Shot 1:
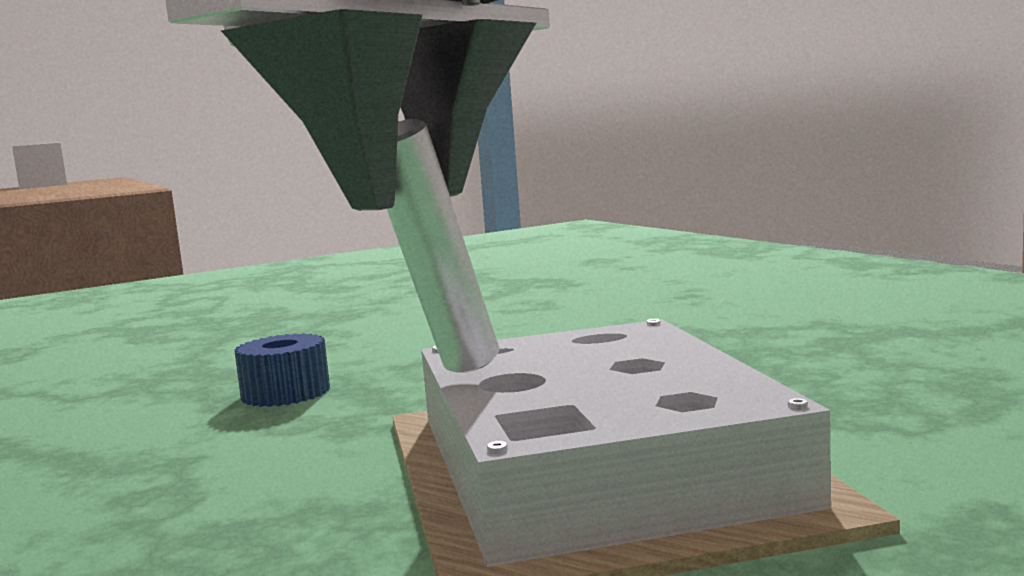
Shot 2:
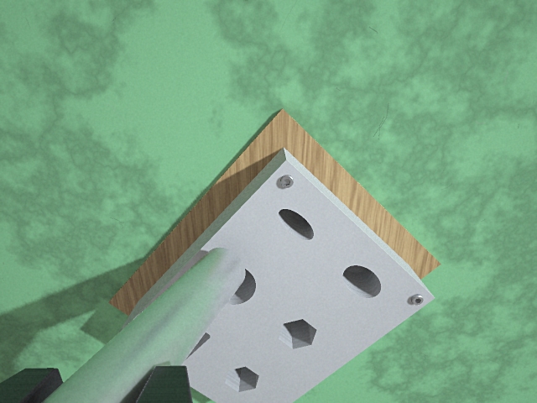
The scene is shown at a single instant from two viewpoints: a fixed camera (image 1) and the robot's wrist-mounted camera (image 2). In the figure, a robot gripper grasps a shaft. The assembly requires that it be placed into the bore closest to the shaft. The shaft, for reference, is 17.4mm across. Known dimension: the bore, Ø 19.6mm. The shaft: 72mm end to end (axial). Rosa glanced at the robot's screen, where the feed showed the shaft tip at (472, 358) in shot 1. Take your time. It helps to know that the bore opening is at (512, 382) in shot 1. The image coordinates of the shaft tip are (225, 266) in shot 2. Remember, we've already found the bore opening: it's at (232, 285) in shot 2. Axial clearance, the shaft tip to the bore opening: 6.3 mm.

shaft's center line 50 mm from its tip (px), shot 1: (419, 205)
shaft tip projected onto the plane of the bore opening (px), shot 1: (473, 379)
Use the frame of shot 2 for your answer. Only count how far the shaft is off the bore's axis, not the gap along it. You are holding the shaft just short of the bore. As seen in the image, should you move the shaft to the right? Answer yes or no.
Yes
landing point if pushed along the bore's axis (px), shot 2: (227, 258)
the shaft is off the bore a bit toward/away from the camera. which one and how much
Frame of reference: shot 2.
toward, 12.4 mm
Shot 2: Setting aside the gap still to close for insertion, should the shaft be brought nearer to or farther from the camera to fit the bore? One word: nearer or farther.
farther
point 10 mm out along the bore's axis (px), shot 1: (509, 349)
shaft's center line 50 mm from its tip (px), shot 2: (127, 375)
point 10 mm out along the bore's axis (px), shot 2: (229, 301)
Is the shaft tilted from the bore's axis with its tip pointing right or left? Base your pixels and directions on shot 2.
right
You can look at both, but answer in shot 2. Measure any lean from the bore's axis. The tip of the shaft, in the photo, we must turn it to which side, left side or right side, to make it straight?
left
